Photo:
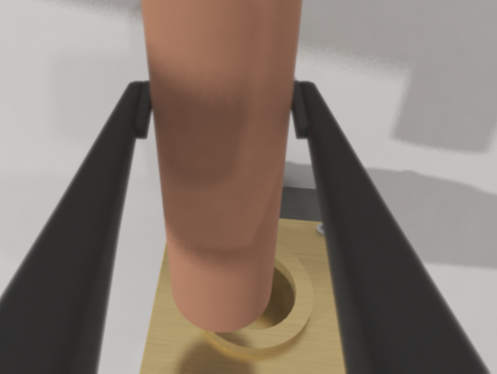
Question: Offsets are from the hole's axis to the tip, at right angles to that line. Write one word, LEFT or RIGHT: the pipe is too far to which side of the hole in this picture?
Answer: LEFT
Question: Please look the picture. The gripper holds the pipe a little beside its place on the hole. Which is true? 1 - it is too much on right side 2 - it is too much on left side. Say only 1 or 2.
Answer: 2
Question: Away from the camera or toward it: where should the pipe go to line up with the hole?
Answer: Away from it
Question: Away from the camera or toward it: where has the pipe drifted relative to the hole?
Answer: Toward it
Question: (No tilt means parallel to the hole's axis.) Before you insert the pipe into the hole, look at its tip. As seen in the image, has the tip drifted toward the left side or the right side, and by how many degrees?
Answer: The right side, 2 degrees
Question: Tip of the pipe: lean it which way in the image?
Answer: Left
